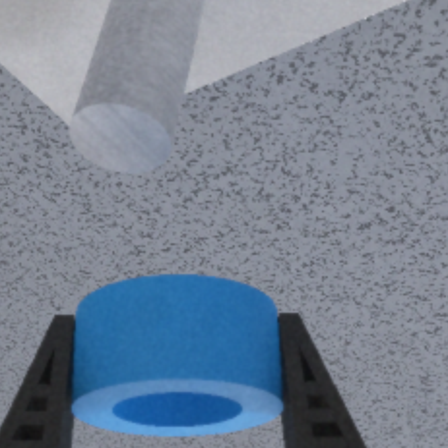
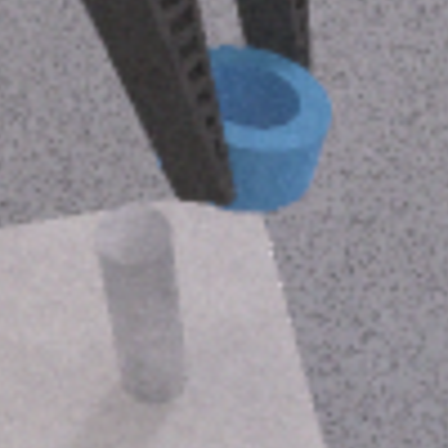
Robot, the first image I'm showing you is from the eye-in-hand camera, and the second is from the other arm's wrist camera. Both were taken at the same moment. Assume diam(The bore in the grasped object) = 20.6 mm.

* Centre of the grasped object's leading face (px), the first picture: (176, 313)
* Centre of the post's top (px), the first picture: (119, 139)
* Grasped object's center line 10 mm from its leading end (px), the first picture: (176, 371)
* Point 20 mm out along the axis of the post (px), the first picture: (92, 237)
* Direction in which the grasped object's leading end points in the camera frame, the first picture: [-0.01, -0.88, 0.48]
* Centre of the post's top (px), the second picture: (132, 233)
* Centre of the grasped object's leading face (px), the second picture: (234, 157)
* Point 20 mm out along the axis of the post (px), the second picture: (122, 169)
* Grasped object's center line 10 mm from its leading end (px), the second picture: (243, 120)
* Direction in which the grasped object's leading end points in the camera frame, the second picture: [-0.16, 0.65, 0.74]
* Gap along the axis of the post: 19.9 mm
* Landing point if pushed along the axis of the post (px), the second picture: (237, 221)
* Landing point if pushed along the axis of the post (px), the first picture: (194, 218)
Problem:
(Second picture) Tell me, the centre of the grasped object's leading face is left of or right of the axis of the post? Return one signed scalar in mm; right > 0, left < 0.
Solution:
23.0
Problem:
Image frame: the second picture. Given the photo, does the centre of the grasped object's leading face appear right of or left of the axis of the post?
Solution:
Right
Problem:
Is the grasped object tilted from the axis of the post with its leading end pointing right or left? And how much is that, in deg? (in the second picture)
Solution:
13 degrees left
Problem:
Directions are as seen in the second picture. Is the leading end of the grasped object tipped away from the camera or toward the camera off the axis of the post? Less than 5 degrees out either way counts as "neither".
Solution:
neither
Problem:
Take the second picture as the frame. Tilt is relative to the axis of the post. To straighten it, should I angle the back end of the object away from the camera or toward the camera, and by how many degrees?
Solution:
Toward the camera, 4 degrees
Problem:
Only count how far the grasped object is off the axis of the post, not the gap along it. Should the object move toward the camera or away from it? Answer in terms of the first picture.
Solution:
toward
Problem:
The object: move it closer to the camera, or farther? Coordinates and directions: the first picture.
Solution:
Closer
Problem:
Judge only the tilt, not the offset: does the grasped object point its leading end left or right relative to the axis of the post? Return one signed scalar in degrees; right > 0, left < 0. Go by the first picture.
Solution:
-11
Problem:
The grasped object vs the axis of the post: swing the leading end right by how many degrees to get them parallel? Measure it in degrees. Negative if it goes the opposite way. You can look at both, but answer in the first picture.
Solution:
11
